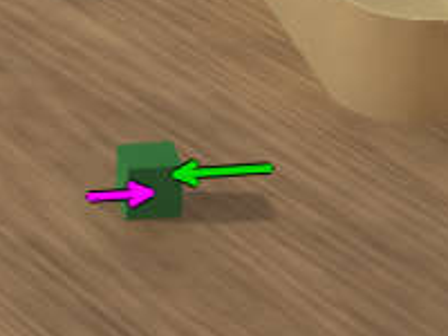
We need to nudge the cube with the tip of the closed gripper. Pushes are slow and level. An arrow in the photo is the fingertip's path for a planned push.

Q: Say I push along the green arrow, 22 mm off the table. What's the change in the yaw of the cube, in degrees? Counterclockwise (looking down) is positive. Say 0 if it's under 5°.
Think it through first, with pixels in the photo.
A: The push goes from (268, 168) to (176, 174).
In the photo, it goes mostly left.
The center of mass is at (148, 180). Projected to the push's height, it's at (149, 163).
The push's line passes below the center of mass.
Pushing left, below the center of mass, turns it clockwise.
Answer: -16
